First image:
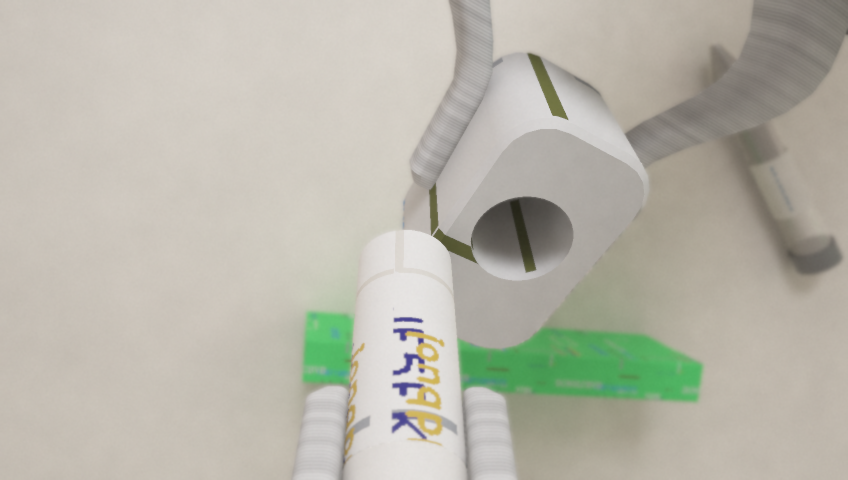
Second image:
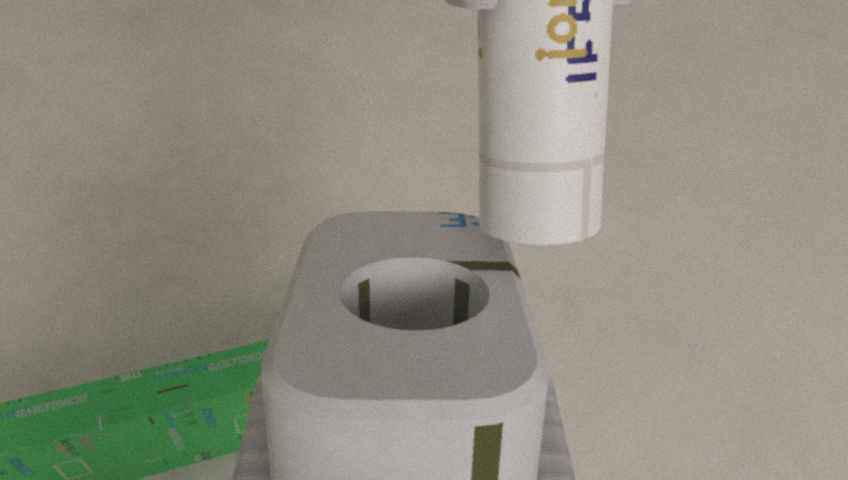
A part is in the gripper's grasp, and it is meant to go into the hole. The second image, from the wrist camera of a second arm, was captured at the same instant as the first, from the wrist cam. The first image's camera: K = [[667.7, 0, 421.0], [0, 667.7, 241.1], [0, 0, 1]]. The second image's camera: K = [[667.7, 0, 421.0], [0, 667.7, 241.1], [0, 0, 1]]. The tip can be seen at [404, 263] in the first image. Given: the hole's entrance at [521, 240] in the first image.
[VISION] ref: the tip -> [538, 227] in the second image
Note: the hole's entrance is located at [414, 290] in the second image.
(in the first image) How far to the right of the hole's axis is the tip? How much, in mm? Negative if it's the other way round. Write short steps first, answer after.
Tip at [404, 263], hole at [521, 240]
Gap along the axis ≈ 2.9 mm
Pushed straight in, it lands at [405, 252]
Its miss has a component of 117.5 px to the left
Scale that way ≈ 6.36 px/mm
Offset = 117.5 / 6.36 = 18.5 mm
Final answer: -18.5
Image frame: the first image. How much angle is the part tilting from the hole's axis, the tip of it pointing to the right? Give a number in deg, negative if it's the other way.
0
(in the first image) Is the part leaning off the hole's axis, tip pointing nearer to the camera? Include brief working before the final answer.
If it were straight, the part would be seen about 37° from end-on
It's seen about 43° from end-on
Its tail end leans 43 - 37 = 6° further from the camera, so its tip points nearer to the camera
Final answer: Yes
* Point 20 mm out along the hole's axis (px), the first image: [542, 327]
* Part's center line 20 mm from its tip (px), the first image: [404, 366]
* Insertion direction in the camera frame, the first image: [-0.01, -0.58, 0.82]
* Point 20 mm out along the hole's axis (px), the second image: [417, 104]
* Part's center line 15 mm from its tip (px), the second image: [541, 101]
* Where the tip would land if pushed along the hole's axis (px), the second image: [536, 248]
